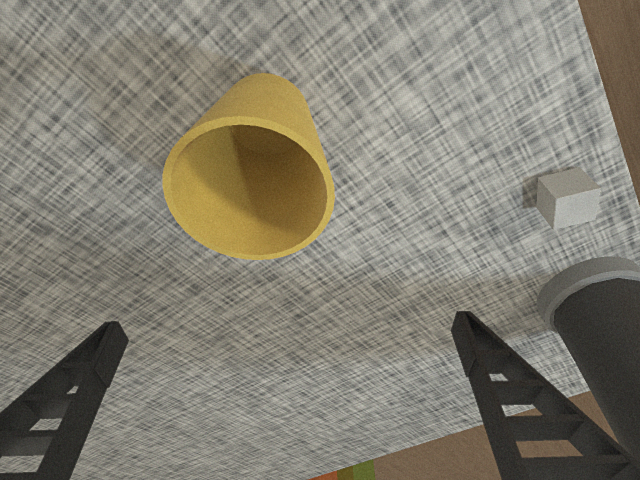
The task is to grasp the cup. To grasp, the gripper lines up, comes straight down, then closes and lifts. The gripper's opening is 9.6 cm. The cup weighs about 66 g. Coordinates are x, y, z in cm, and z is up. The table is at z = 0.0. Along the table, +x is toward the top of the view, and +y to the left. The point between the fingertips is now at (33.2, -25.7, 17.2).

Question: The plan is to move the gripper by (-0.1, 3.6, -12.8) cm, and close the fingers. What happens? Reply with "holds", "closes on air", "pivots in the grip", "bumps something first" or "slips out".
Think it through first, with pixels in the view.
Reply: Open fingertips: (143, 138) and (321, 133)
Their height above the table: 4.4 cm
Way in: a finger hits the cup at (324, 170).
Answer: bumps something first

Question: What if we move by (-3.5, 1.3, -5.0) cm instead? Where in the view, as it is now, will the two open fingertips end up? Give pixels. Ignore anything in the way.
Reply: (160, 286) and (376, 280)

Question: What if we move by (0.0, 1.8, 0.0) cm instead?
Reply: (62, 331) and (391, 321)

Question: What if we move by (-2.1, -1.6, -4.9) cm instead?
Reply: (220, 264) and (447, 258)

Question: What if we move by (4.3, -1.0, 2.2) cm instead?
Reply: (59, 284) and (595, 268)
